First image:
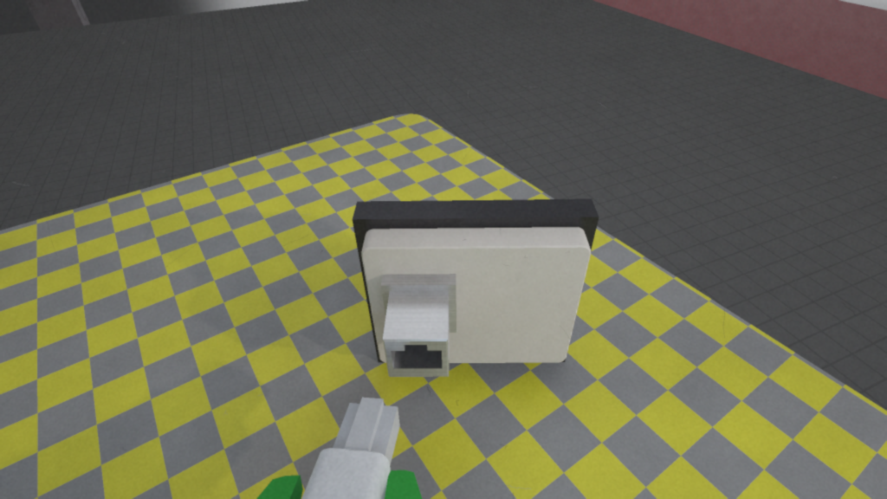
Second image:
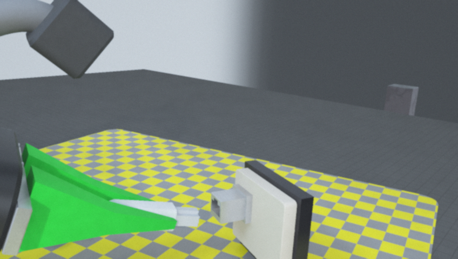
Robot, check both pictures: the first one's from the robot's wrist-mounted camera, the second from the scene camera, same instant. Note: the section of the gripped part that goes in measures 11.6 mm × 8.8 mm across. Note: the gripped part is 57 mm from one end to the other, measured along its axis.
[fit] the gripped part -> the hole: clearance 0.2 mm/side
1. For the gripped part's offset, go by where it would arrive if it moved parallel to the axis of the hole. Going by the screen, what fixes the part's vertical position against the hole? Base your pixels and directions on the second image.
Bring it higher
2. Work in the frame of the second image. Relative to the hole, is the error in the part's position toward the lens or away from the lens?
Away from the lens
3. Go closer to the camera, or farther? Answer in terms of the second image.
Closer.
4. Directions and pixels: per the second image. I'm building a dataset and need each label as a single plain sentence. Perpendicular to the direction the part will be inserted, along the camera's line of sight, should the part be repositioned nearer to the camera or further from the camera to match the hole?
It should be repositioned nearer to the camera.
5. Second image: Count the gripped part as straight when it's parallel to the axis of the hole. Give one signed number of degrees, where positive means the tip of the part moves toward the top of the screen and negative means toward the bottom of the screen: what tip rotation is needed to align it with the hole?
11.8
